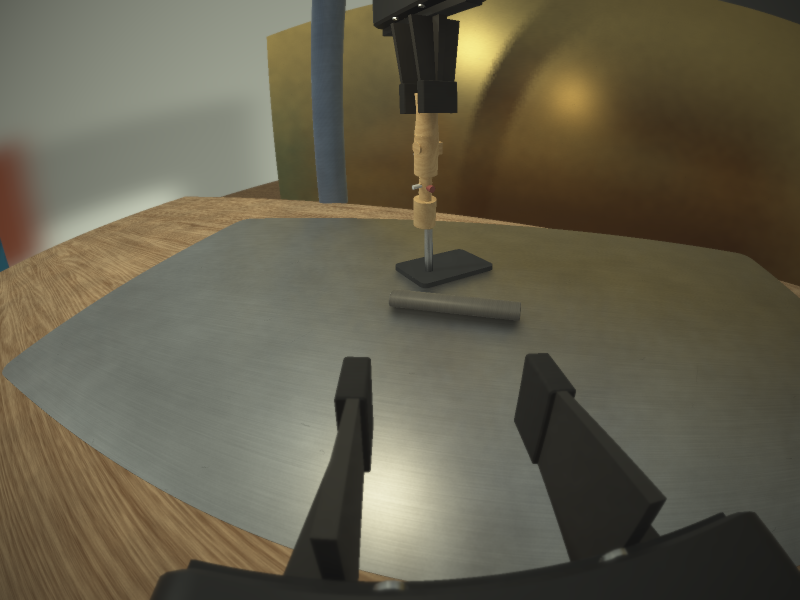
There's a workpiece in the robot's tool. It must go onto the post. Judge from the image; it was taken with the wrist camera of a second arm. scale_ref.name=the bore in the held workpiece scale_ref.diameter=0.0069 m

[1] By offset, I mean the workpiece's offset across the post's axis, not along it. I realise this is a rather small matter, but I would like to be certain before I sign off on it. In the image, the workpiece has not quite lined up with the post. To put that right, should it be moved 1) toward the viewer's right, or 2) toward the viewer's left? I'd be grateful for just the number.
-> 1
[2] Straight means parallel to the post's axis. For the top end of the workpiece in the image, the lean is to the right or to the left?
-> right
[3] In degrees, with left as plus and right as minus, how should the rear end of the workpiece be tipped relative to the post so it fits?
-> +2°
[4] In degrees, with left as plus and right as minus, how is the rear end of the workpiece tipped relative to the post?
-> -2°
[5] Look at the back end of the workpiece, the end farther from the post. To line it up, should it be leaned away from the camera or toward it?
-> Away
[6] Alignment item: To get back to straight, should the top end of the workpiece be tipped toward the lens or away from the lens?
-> The top end should be tipped 12° away from the lens.
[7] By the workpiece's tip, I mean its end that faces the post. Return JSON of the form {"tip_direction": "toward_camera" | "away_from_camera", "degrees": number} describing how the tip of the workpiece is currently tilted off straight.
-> {"tip_direction": "away_from_camera", "degrees": 12}
